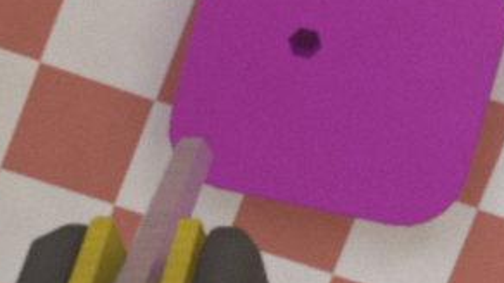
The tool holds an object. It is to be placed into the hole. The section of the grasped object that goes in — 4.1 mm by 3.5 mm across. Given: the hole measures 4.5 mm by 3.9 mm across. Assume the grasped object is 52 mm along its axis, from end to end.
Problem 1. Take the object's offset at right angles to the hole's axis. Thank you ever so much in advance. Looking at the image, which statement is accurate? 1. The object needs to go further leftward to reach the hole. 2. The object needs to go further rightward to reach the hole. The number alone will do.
2
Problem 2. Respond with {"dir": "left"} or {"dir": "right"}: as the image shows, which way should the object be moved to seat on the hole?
{"dir": "right"}
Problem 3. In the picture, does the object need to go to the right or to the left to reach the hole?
It needs to go to the right.
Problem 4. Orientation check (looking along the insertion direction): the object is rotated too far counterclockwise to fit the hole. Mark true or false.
True
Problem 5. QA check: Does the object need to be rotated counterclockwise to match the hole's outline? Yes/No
No
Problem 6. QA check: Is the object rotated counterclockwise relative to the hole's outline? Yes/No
Yes
